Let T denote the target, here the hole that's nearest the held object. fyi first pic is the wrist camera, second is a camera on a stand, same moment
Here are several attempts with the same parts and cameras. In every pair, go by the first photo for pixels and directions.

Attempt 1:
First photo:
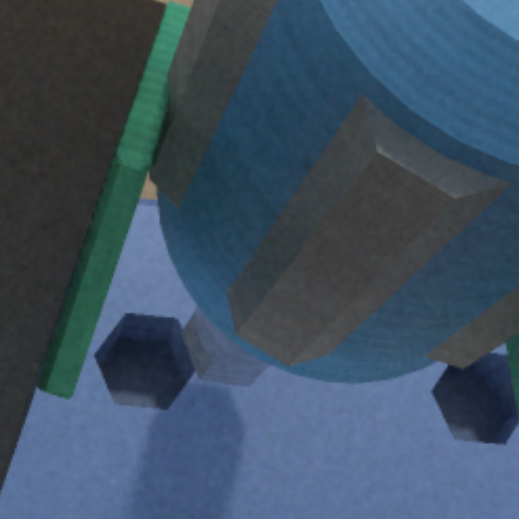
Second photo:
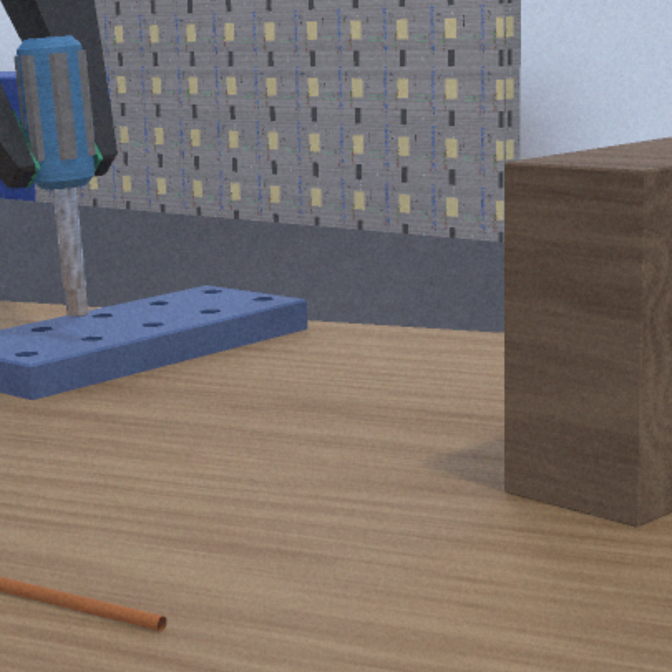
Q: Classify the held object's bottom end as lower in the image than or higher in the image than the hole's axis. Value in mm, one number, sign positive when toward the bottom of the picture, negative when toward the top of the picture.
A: 0
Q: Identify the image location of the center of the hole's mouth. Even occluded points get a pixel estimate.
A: (146, 360)
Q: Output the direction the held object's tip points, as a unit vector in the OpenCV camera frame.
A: [-0.20, 0.40, 0.90]

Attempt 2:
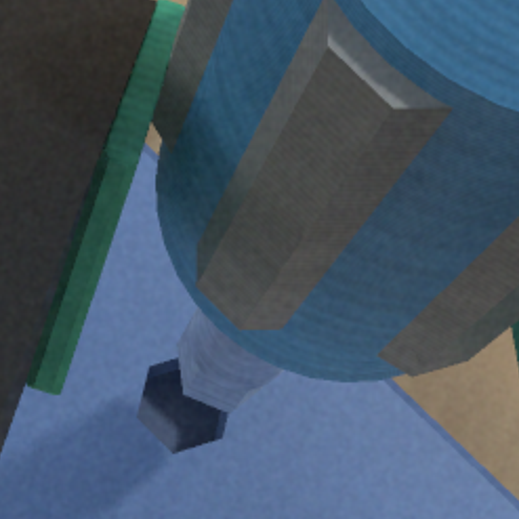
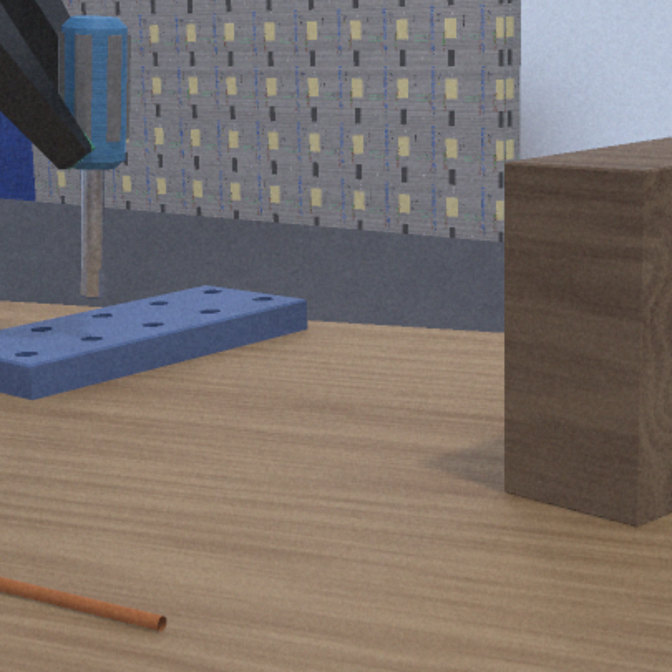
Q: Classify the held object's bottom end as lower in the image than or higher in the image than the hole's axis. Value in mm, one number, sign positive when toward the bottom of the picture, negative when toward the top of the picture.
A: -1
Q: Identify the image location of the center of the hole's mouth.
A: (185, 402)
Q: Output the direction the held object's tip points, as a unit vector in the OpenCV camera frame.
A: [-0.21, 0.43, 0.88]

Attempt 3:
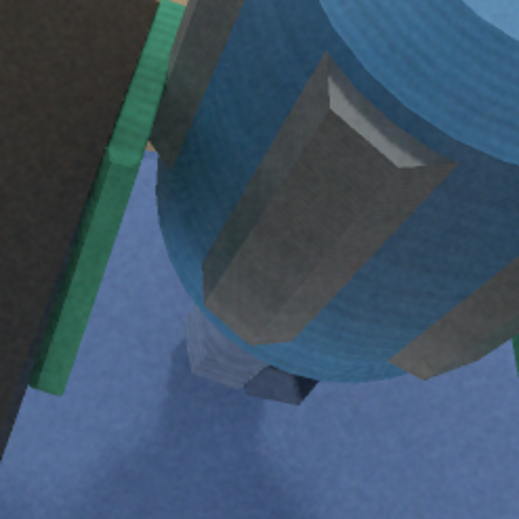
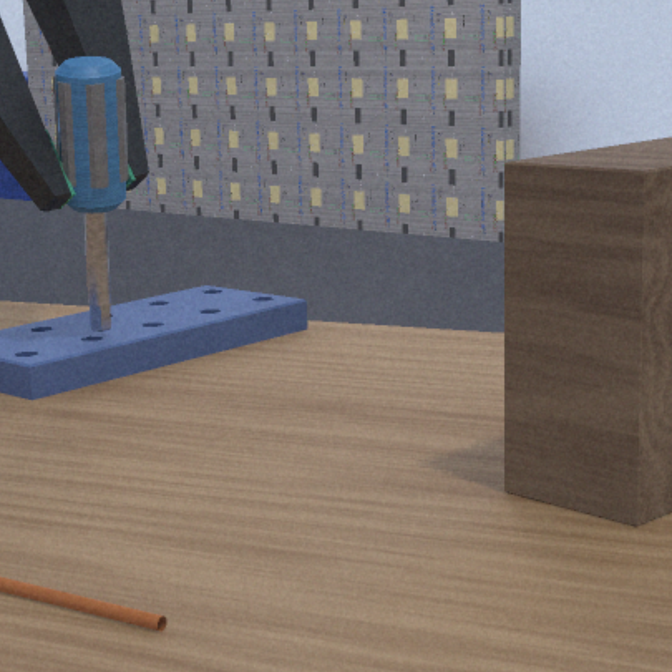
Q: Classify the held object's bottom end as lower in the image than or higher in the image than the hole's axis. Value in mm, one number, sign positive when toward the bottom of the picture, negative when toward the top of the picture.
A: -1
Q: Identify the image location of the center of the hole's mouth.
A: (281, 352)
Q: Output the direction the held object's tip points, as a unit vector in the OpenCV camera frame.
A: [-0.20, 0.40, 0.90]

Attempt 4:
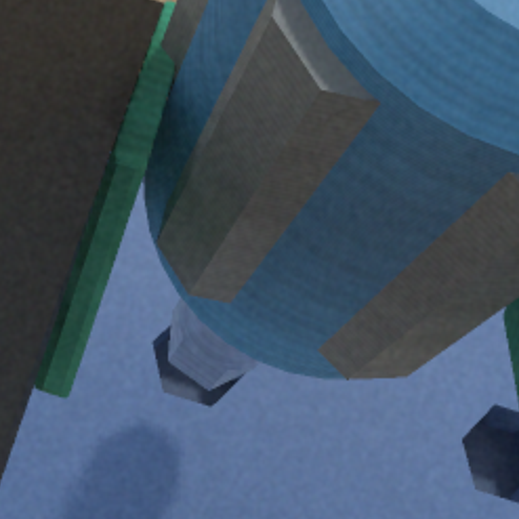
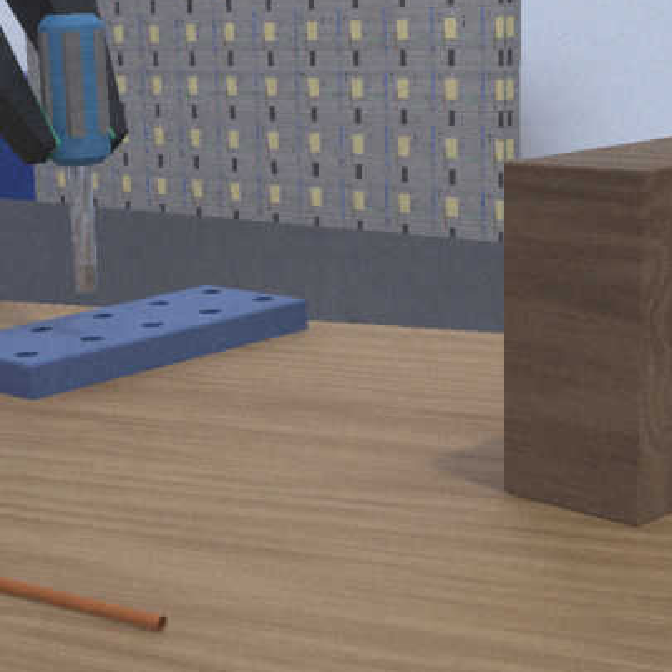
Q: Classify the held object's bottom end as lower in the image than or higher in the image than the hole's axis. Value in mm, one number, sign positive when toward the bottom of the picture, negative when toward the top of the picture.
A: 2
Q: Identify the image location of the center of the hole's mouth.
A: (200, 356)
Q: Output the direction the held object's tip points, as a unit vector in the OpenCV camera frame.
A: [-0.21, 0.40, 0.89]
